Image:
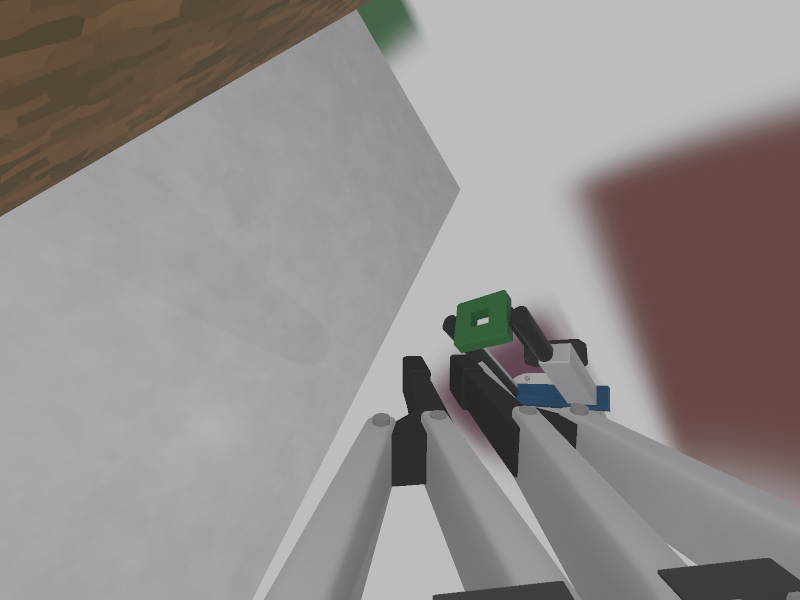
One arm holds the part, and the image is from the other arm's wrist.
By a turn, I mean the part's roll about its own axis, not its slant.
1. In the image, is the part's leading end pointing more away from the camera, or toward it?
toward
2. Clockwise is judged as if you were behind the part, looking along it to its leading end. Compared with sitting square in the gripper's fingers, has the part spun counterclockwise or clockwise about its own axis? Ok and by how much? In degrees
clockwise, 11°
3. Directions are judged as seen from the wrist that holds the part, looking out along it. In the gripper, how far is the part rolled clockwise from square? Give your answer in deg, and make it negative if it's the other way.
11
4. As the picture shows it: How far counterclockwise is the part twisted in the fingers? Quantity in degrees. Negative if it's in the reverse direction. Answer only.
11
